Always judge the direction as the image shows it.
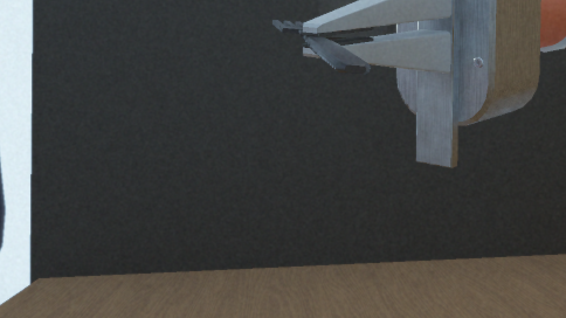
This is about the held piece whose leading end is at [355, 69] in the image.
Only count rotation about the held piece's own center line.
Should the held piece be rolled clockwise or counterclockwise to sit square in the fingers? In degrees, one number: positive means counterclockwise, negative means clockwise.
+5.3
